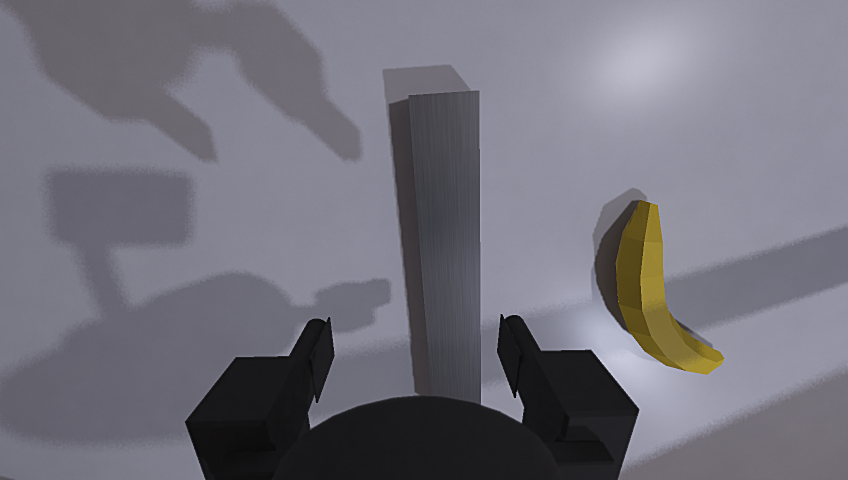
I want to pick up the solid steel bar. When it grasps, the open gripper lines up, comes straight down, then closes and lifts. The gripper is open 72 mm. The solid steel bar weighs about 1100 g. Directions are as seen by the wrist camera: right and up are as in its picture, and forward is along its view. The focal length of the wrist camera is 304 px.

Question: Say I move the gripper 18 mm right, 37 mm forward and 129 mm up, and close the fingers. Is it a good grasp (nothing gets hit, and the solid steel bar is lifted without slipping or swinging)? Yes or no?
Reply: No

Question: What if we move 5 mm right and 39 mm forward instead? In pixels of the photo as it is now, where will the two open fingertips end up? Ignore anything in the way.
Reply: (362, 314) and (489, 311)

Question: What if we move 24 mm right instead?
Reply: (387, 336) and (552, 333)

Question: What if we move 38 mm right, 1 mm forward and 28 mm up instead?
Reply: (421, 270) and (584, 268)

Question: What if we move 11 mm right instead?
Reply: (357, 336) and (523, 333)

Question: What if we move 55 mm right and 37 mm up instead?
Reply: (460, 249) and (624, 247)

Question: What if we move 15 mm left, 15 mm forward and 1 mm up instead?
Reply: (310, 325) and (460, 322)

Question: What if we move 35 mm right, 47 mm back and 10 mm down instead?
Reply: (407, 424) and (660, 417)
